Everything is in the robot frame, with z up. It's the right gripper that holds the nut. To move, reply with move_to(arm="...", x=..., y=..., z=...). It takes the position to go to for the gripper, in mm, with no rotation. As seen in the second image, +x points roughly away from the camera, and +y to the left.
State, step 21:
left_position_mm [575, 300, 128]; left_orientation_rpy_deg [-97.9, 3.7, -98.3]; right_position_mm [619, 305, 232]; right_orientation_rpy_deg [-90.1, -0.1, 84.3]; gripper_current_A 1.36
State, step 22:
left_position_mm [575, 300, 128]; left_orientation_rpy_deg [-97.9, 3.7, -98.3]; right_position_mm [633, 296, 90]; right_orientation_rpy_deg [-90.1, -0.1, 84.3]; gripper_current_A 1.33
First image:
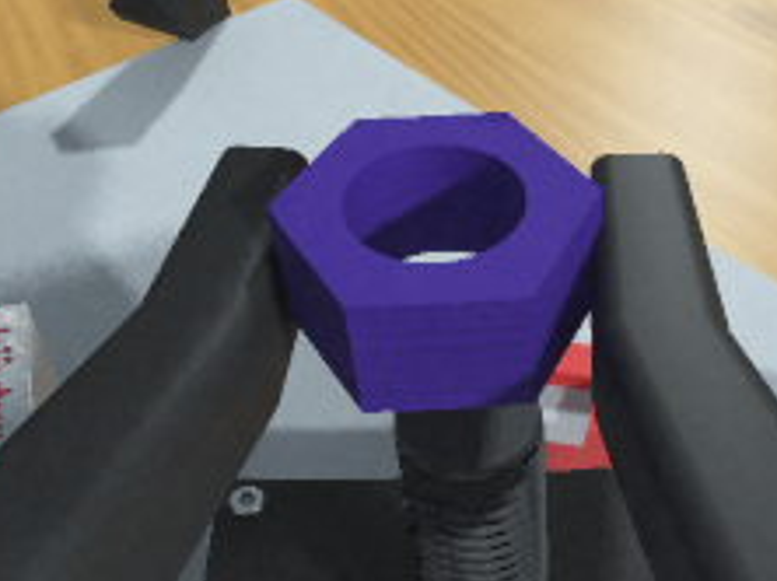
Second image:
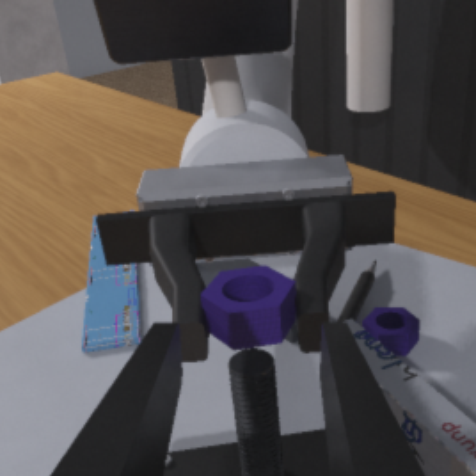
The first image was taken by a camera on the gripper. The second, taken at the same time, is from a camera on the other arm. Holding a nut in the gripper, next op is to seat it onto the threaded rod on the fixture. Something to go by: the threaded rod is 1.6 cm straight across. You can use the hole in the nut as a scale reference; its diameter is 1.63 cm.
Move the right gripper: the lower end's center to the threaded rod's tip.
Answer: move_to(arm="right", x=634, y=297, z=75)

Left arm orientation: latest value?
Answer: [-97.9, 3.7, -98.3]
